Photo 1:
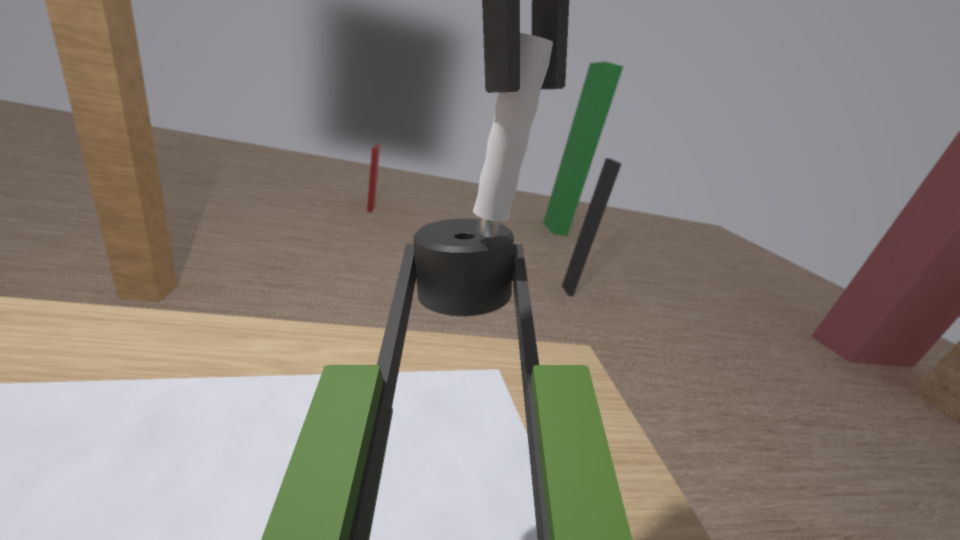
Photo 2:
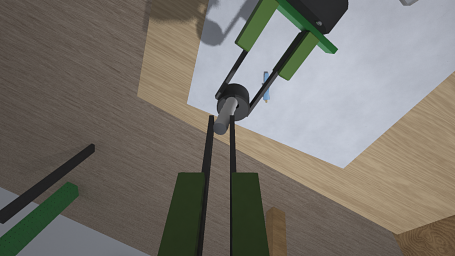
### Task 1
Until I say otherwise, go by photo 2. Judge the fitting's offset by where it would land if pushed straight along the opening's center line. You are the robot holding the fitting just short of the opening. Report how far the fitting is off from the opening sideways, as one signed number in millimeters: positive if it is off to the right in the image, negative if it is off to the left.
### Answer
-3 mm
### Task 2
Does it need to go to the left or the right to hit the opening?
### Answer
right
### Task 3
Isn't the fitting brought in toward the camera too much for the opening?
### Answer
Yes
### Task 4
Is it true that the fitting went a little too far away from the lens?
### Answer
No
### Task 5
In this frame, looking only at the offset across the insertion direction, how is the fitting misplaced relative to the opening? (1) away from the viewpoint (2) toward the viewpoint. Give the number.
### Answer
2
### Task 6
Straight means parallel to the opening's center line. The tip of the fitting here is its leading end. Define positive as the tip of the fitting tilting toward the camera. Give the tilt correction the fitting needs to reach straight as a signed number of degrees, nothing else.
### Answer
10
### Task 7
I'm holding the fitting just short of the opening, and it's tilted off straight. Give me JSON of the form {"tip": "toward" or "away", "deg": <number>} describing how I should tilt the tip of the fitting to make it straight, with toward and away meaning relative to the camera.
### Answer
{"tip": "toward", "deg": 10}
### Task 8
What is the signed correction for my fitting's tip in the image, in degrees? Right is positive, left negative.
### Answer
-8°
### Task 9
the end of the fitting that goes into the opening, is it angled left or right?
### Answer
right
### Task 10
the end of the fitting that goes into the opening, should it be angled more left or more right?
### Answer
left
